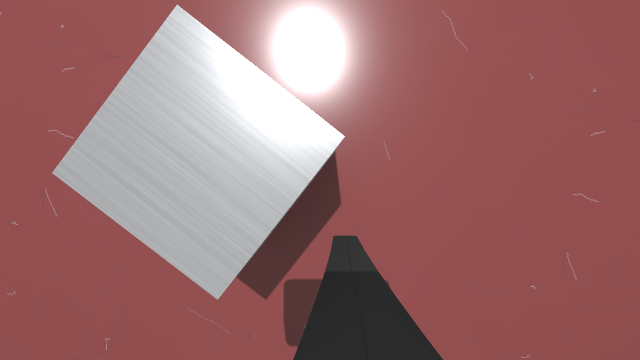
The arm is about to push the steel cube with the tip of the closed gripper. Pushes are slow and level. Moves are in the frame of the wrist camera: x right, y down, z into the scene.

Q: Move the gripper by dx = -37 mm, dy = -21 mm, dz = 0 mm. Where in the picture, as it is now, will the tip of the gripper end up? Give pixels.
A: (271, 198)

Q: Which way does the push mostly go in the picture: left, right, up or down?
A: left

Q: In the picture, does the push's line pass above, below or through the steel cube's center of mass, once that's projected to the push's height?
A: Below it

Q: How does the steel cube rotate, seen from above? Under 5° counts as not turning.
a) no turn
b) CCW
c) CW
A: c

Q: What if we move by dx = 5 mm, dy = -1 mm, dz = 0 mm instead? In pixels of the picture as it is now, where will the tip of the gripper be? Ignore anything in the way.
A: (355, 236)

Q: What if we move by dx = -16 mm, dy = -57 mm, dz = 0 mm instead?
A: (313, 126)

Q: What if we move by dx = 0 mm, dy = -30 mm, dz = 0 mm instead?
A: (344, 180)
